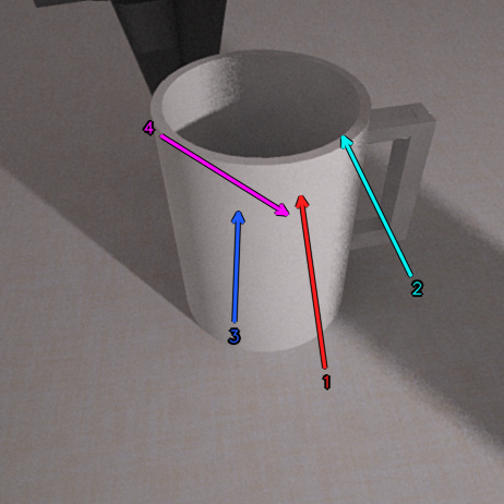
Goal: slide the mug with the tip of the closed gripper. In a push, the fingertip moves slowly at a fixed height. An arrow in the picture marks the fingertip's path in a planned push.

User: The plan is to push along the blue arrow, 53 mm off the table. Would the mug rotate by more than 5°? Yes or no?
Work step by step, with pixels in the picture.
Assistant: The push goes from (234, 321) to (238, 213).
In the picture, it goes mostly up.
The center of mass is at (279, 216). Projected to the push's height, it's at (279, 194).
The push's line passes left of the center of mass.
Pushing up, left of the center of mass, turns it clockwise.
Answer: Yes
